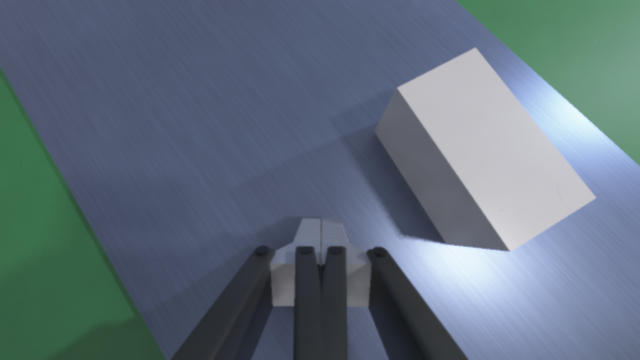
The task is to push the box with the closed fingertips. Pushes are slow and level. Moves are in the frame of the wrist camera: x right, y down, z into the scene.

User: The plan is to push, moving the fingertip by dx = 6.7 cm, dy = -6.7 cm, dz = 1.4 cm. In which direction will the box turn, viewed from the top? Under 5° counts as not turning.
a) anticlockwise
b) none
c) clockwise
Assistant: c

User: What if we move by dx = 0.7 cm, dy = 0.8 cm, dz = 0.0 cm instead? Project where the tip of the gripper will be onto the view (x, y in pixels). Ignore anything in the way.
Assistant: (334, 251)

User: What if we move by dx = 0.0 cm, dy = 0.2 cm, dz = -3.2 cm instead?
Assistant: (321, 263)
